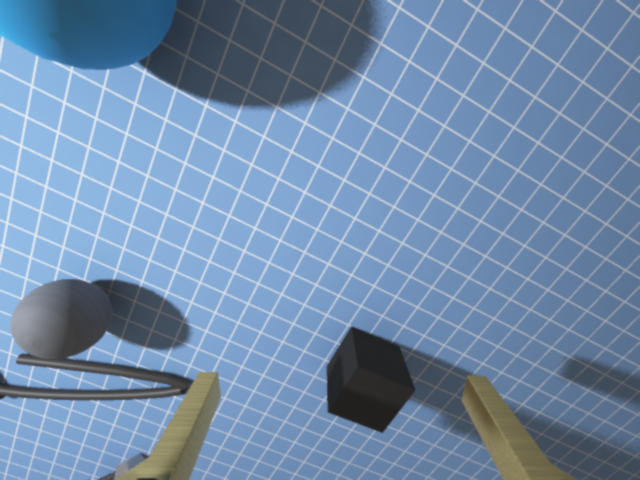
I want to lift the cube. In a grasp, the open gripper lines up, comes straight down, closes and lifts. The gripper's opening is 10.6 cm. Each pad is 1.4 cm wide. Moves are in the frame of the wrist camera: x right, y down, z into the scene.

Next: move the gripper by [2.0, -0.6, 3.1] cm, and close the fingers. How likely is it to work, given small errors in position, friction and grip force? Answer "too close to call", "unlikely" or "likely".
unlikely

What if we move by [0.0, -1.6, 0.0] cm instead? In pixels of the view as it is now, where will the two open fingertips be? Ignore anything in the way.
[219, 348] and [463, 351]

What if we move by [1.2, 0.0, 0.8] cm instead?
[250, 376] and [480, 379]

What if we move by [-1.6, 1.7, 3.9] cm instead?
[213, 381] and [402, 383]

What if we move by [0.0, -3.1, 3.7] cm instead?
[241, 296] and [432, 299]

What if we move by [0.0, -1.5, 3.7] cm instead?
[241, 326] and [432, 328]

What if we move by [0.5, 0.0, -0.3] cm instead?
[229, 388] and [478, 392]
